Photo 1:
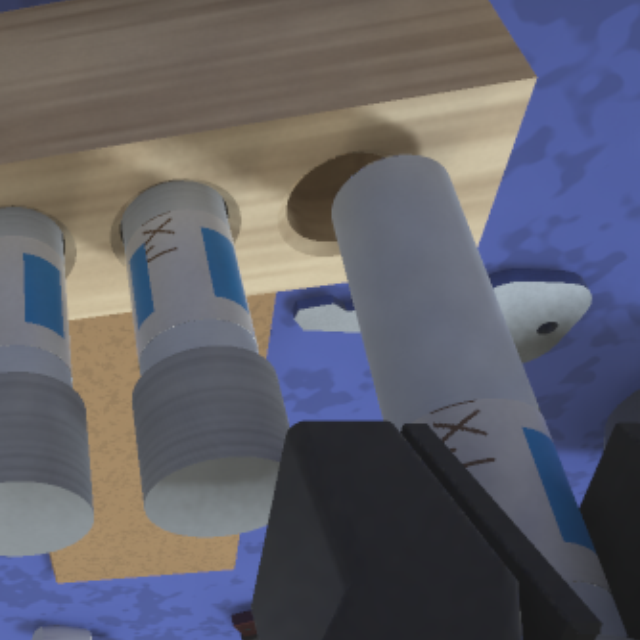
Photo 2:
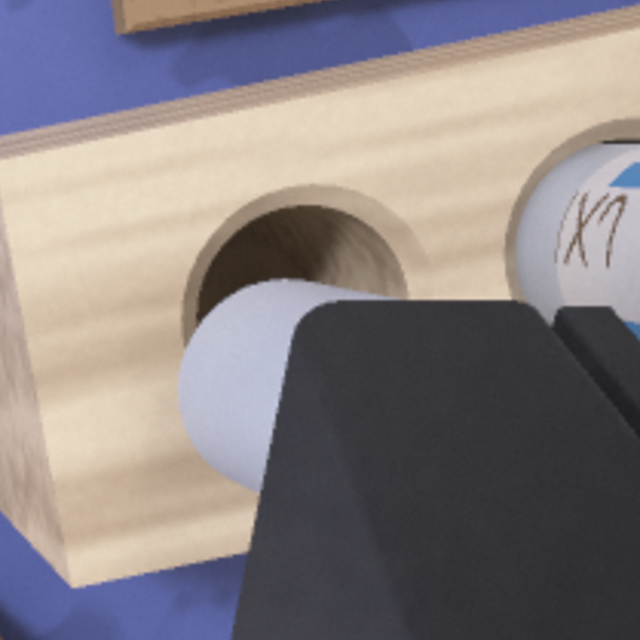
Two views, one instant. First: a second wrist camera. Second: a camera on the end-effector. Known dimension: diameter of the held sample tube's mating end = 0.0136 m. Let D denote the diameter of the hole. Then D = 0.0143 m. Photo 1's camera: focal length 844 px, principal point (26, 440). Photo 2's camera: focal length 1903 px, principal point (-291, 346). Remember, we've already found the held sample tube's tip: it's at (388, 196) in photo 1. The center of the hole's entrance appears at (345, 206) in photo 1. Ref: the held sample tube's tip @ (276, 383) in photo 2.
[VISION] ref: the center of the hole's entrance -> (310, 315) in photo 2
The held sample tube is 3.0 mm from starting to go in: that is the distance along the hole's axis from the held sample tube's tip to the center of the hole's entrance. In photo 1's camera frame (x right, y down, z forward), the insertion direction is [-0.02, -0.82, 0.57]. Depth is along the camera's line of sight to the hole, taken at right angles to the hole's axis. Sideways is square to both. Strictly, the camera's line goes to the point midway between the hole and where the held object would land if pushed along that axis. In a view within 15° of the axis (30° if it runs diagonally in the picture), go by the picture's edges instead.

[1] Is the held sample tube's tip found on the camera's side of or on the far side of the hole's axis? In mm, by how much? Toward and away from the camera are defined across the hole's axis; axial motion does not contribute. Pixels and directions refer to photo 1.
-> Camera's side, 2 mm

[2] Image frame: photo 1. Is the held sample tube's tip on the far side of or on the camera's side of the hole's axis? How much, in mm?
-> Camera's side, 2 mm

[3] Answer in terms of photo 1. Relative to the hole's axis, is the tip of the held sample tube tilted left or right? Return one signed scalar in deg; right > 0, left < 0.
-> 2.7

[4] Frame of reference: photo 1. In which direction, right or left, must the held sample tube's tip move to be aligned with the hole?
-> Left
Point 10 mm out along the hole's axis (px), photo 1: (365, 262)
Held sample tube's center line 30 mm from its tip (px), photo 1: (450, 392)
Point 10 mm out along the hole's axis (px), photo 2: (368, 331)
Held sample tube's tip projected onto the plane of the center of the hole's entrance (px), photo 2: (260, 377)
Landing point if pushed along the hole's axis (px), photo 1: (381, 180)

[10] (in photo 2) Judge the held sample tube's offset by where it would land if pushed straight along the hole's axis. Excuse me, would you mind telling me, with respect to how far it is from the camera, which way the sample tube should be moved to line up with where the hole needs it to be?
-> Farther from the camera

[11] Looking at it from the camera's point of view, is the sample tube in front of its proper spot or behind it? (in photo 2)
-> front

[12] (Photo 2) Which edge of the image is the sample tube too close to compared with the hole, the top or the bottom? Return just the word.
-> bottom

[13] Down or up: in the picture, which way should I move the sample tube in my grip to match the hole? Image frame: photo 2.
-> up
